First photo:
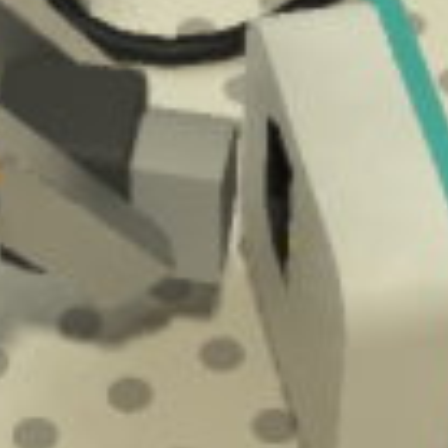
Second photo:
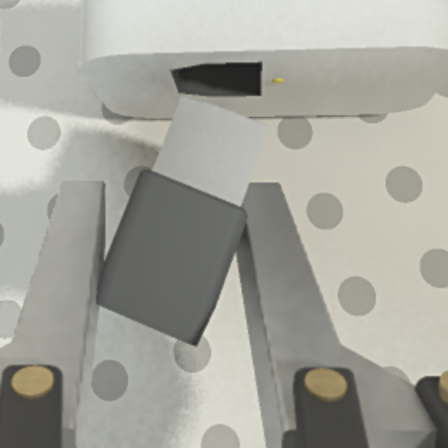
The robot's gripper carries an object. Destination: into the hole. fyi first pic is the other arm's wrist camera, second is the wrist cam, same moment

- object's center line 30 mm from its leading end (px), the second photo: (154, 295)
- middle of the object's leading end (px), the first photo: (229, 194)
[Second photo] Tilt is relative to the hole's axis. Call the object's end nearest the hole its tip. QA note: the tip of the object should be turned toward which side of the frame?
Left
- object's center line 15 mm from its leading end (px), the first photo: (130, 180)
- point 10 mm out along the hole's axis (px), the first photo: (211, 203)
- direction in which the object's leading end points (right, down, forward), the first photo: [0.99, 0.15, -0.07]
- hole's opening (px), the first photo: (277, 193)
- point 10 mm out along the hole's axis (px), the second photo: (219, 138)
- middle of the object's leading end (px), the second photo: (220, 121)
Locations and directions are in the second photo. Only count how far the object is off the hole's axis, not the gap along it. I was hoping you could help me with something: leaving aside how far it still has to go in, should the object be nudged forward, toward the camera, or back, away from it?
back
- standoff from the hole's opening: 7.4 mm
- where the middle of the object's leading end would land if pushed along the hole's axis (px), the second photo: (219, 78)
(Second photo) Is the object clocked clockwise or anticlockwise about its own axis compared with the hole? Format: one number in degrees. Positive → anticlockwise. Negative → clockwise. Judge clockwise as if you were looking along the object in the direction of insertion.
-7
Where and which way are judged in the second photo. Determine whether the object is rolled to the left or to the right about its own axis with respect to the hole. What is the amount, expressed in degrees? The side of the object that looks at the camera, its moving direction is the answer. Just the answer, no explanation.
right, 7 degrees
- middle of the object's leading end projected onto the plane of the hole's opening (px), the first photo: (278, 187)
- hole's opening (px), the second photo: (217, 81)
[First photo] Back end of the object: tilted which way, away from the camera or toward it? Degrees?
Away from the camera, 15°
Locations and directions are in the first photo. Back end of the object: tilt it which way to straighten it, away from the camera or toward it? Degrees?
Toward the camera, 15°
